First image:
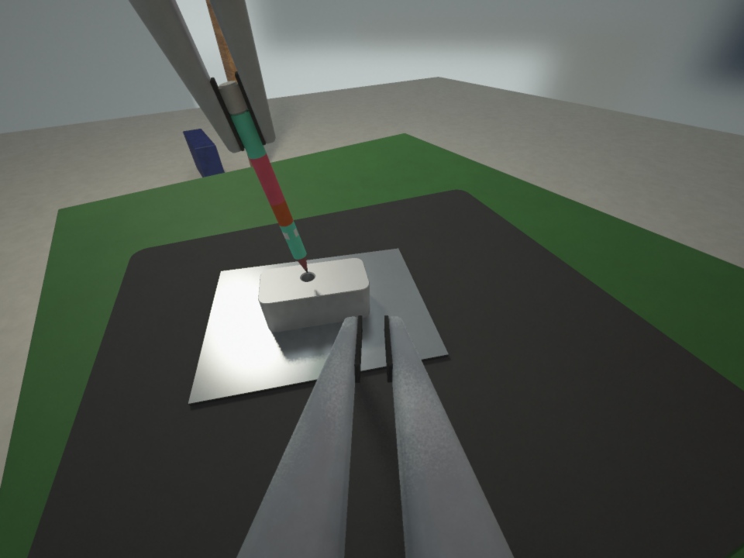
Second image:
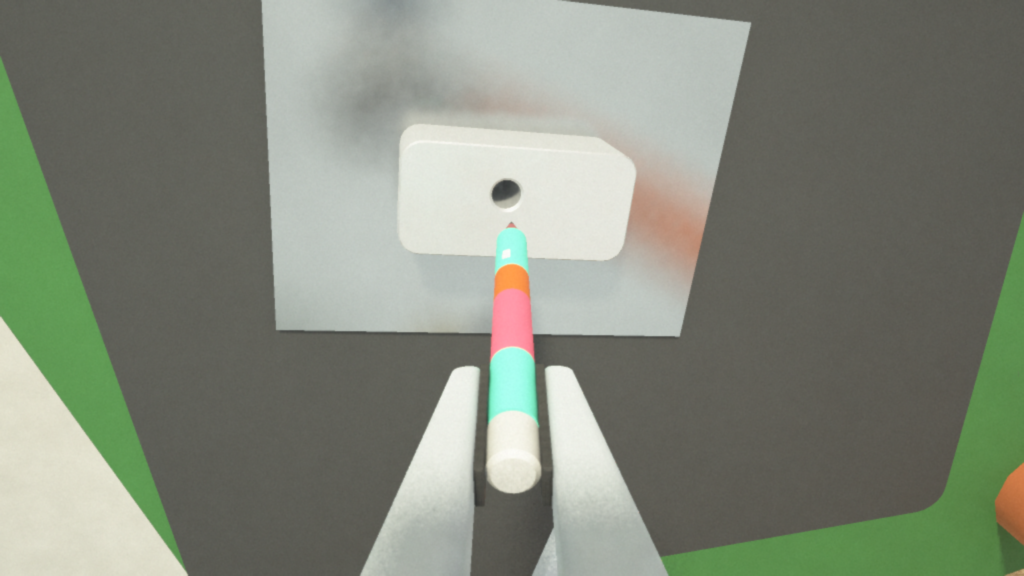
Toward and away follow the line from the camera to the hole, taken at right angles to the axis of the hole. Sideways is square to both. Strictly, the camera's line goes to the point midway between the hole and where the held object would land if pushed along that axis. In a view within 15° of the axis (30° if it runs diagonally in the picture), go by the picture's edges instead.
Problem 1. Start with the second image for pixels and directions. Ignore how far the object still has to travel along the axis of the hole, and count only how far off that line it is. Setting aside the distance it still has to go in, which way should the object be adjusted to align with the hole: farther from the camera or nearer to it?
Nearer
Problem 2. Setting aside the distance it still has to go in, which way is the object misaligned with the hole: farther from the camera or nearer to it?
Farther
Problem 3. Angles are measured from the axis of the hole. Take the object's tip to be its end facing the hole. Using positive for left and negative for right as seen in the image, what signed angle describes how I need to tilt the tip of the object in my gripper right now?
9°
